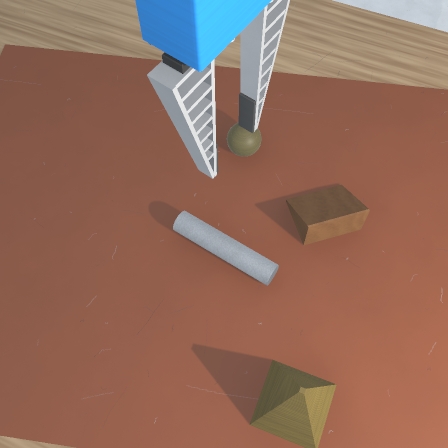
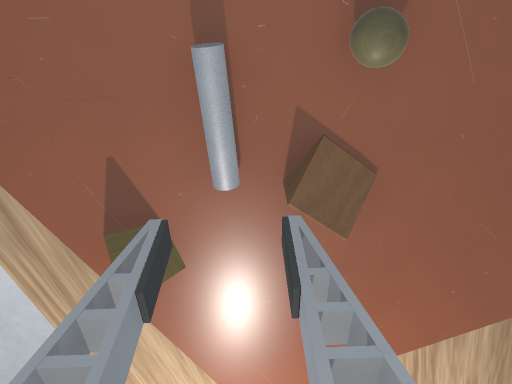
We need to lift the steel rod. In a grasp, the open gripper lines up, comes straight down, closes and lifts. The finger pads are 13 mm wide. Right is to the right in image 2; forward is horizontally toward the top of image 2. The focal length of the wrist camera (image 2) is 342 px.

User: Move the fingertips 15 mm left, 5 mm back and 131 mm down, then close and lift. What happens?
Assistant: It slips out of the fingers as they lift.

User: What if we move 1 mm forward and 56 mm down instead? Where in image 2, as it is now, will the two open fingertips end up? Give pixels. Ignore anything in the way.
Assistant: (191, 163) and (272, 161)

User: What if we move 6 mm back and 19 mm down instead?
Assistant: (180, 216) and (277, 213)
